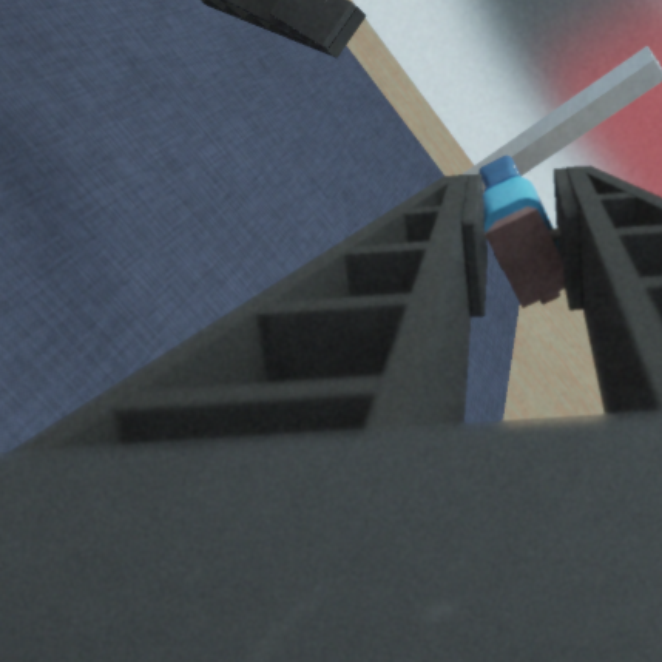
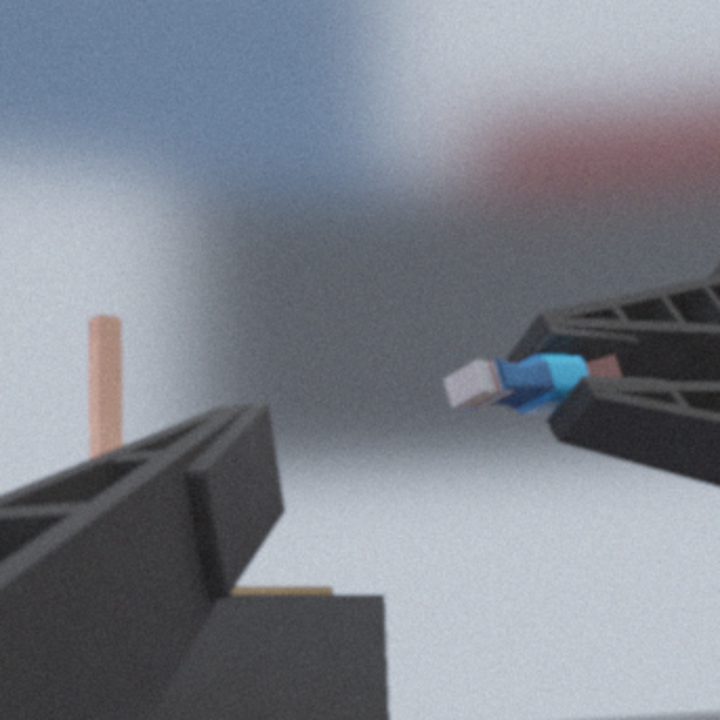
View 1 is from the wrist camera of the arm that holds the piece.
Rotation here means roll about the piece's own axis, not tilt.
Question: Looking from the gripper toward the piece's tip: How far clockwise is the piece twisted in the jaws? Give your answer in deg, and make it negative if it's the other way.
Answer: -21.1
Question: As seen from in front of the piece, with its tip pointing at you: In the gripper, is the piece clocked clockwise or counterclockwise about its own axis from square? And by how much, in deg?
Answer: Clockwise, 21.1 degrees
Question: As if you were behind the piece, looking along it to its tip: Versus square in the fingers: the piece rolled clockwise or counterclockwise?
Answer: Counterclockwise
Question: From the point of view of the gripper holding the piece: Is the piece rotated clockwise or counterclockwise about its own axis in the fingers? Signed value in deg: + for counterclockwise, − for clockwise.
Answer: 21.1
